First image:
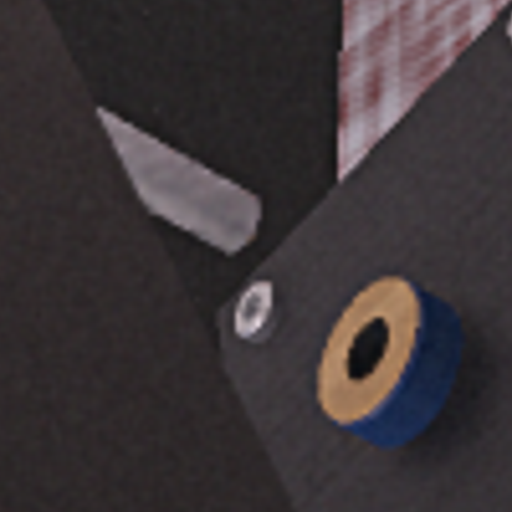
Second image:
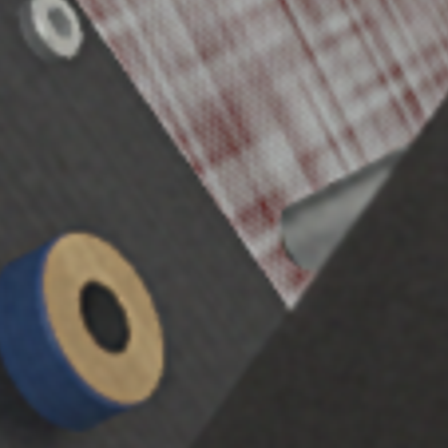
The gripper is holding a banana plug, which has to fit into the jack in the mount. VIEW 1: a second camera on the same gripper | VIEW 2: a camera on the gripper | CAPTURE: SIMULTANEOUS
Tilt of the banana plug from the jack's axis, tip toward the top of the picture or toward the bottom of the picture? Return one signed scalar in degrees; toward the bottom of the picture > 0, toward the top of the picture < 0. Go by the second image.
0
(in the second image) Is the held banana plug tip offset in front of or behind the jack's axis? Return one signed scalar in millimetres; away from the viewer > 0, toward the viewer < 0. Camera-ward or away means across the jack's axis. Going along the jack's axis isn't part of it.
3.0
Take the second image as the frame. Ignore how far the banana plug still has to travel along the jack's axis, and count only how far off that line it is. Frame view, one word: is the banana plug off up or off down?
down
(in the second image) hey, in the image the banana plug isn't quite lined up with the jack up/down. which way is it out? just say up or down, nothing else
down
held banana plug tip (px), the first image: (248, 228)
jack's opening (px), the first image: (367, 349)
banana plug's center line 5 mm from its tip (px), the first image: (184, 192)
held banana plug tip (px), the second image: (294, 242)
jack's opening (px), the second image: (104, 317)
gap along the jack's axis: 10.7 mm
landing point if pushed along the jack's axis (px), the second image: (140, 321)
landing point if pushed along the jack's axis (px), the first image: (381, 302)
